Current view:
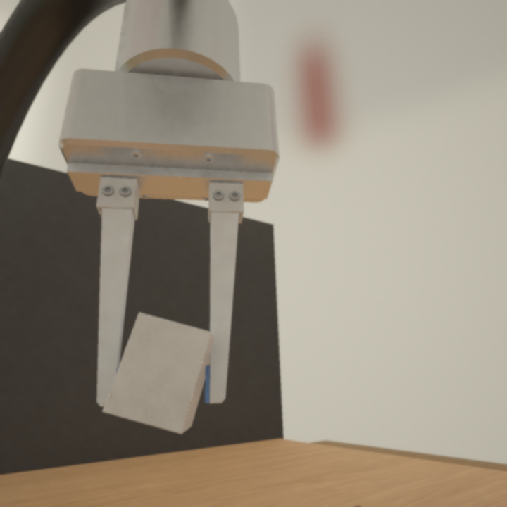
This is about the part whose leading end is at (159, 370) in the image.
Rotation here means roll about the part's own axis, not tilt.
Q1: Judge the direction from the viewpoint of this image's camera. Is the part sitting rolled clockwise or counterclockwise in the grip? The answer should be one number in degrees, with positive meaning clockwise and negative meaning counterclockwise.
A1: 16
